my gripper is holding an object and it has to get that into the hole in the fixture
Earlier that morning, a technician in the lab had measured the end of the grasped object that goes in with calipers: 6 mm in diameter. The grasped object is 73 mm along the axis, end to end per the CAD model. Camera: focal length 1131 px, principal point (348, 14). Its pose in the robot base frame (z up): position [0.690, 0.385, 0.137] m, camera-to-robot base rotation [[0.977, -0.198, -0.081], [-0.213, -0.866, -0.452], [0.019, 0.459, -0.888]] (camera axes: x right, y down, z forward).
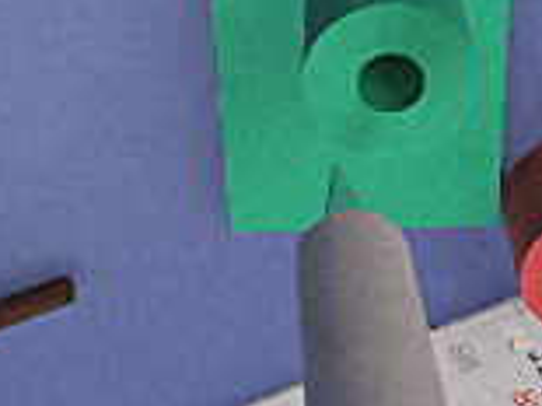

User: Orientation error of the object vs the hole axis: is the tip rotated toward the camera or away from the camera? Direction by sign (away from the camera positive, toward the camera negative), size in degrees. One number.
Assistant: 6
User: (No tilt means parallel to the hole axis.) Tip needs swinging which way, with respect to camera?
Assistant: Toward the camera.
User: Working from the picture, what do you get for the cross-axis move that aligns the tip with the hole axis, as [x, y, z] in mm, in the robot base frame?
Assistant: [7.4, 8.0, 0.0]
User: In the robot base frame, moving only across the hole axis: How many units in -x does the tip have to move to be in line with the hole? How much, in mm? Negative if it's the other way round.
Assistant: -7.4
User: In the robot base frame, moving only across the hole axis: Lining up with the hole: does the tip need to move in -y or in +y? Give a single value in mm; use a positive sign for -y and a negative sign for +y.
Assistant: -8.0
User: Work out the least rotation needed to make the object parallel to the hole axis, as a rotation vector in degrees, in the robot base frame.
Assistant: [5, -5, 0]
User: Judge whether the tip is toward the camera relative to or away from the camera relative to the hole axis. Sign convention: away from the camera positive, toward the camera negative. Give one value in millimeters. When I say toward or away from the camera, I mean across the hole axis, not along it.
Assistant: 9.1
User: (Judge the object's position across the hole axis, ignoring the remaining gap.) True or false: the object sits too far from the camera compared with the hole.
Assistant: True
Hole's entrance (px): (390, 83)
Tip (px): (337, 169)
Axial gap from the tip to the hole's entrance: 1.7 mm
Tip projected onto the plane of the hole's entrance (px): (337, 160)
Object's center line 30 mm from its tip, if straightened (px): (340, 386)
